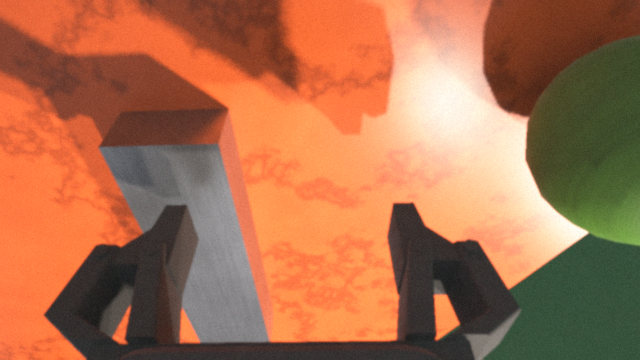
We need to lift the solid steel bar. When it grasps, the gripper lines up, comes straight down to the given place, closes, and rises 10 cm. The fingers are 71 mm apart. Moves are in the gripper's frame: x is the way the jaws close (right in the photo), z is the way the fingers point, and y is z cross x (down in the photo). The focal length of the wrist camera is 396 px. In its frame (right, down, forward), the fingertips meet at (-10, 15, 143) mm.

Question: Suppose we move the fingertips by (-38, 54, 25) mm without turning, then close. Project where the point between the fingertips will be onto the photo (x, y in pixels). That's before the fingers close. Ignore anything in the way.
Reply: (223, 256)

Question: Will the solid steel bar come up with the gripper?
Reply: Yes
